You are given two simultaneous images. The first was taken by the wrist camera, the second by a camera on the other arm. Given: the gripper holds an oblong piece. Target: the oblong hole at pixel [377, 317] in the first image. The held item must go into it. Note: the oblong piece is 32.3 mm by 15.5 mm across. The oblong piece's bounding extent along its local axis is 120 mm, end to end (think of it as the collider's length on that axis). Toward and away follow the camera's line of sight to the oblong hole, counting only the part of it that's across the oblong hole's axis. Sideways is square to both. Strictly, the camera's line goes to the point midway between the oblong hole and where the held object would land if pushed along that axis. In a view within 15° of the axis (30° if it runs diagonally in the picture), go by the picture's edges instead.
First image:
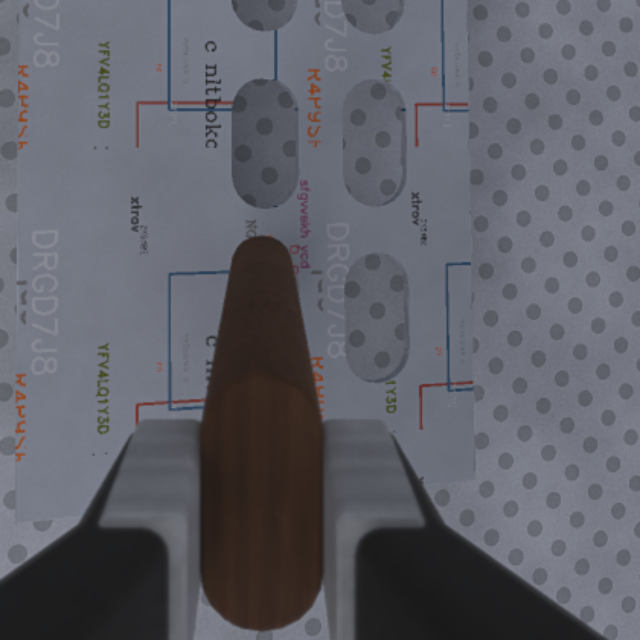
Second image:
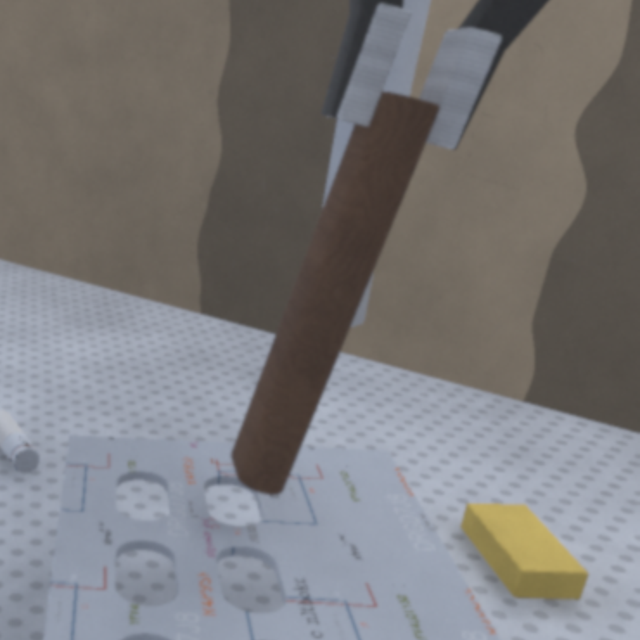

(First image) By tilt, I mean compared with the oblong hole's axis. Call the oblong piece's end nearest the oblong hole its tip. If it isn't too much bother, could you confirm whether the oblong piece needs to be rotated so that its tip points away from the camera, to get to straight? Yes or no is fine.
No

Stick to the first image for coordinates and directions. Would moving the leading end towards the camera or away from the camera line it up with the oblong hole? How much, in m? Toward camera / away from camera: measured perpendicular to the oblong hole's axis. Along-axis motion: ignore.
Away, 0.036 m
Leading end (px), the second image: (255, 473)
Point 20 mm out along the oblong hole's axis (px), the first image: (404, 330)
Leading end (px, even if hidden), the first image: (261, 299)
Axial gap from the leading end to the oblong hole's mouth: 0.015 m
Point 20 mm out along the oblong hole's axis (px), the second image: (147, 443)

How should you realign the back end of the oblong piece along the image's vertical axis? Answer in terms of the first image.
Tilt it up

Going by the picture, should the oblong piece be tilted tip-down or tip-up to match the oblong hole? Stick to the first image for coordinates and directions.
tip-down
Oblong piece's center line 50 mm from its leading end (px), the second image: (310, 332)
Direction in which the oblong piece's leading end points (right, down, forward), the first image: [0.00, 0.00, 1.00]
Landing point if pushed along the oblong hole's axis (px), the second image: (249, 512)
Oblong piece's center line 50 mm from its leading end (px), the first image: (261, 352)
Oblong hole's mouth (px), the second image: (143, 494)
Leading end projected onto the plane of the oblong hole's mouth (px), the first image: (249, 290)

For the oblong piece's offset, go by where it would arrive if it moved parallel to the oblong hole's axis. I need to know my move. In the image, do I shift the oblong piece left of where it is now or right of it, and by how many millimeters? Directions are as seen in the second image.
Left of it, 37 mm
